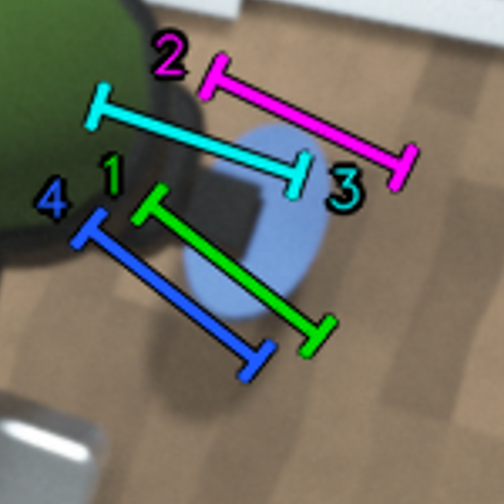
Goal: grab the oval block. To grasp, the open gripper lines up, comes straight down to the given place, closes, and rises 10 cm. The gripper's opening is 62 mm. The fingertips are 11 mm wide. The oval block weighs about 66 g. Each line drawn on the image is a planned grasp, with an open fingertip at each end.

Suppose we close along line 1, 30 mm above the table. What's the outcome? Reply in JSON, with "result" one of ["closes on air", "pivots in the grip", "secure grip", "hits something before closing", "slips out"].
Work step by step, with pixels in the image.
Open fingertips: (149, 204) and (318, 336)
Way in: clear.
The fingers overlap it by 13 mm from their tips.
Width at the pads: 35 mm
Once gripped, the pads press on it about 15° from head-on.
Weight: about 66 g
Center of mass: (255, 226), 15 mm horizontally from the middle of where it's gripped
The pads can hold that.
Answer: {"result": "secure grip"}
